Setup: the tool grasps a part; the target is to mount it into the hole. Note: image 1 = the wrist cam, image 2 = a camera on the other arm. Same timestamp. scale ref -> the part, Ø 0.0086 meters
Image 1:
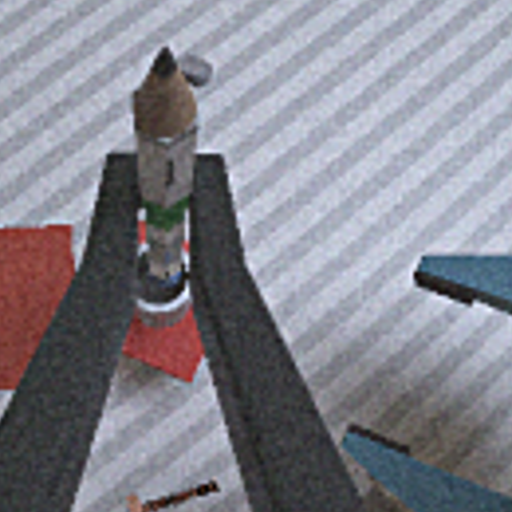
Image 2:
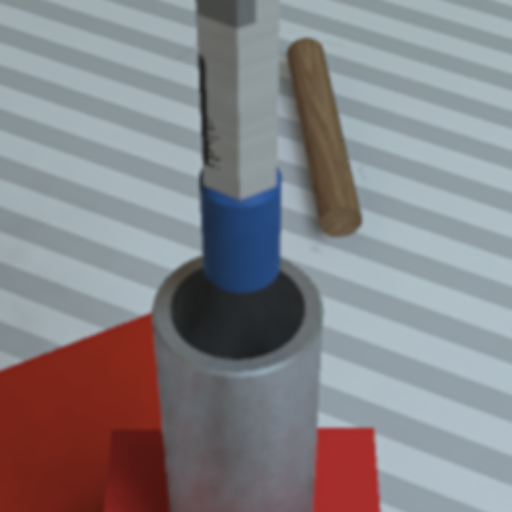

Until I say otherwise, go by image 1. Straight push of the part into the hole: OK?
Yes. It's lined up and straight, so push it straight in.

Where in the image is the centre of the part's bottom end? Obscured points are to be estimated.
(164, 272)

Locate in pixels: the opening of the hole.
(159, 276)

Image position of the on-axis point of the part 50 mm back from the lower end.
(164, 236)

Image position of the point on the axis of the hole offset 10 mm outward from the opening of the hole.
(158, 270)

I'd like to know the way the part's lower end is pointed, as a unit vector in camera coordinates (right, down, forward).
[-0.02, 0.25, 0.97]

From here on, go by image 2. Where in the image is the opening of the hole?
(238, 307)

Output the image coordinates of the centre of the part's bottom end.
(241, 270)

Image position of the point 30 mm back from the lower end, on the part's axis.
(238, 50)

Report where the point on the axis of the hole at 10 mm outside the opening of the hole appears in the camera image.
(236, 247)

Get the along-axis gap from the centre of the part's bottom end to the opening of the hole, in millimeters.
7.8 mm

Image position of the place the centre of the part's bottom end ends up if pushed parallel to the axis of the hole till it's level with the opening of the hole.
(242, 316)

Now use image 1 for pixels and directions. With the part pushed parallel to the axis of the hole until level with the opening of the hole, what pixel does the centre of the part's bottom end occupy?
(164, 276)
